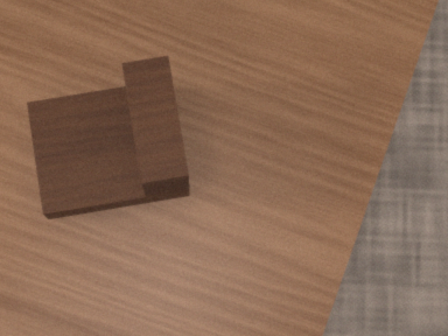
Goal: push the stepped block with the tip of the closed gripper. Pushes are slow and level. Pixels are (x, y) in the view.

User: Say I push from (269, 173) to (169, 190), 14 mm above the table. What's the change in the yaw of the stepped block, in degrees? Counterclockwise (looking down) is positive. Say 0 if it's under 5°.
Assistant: -21
